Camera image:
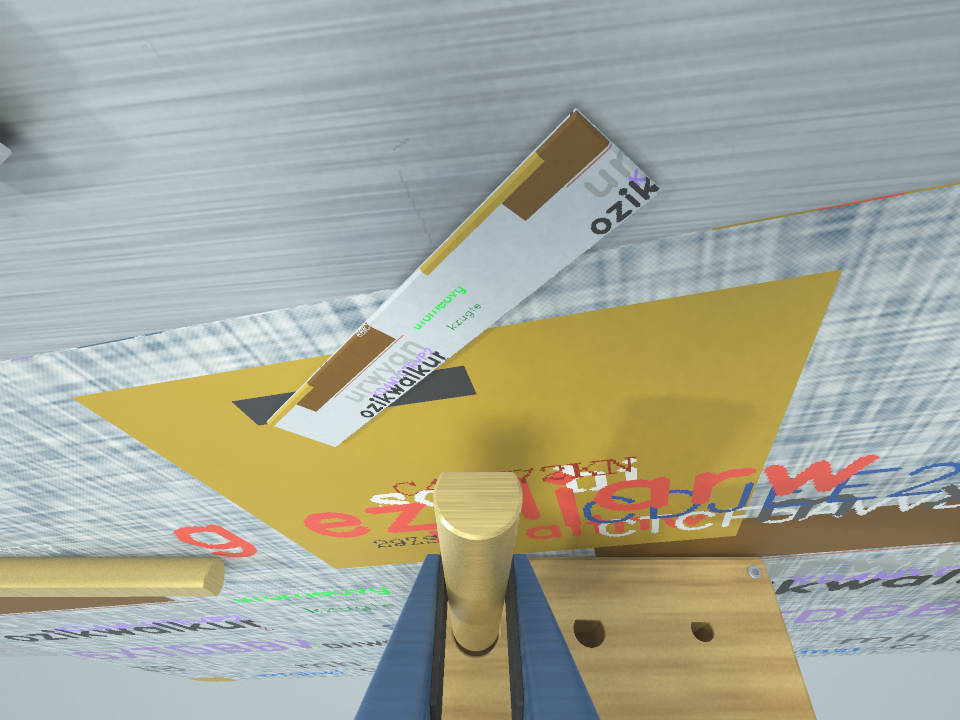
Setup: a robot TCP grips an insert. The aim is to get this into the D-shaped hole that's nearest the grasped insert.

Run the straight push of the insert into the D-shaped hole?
Yes. It's lined up and straight, so push it straight in.
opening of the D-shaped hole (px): (476, 630)
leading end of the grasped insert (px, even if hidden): (475, 624)
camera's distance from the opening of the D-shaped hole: 17.8 cm
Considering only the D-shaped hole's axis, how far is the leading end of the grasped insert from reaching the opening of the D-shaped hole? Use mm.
Can't tell exactly when looking along the axis: about 0 to 16 mm. A look from the side would settle it.
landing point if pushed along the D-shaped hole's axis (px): (475, 630)
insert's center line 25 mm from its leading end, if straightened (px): (476, 603)
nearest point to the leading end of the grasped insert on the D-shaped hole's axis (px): (476, 625)
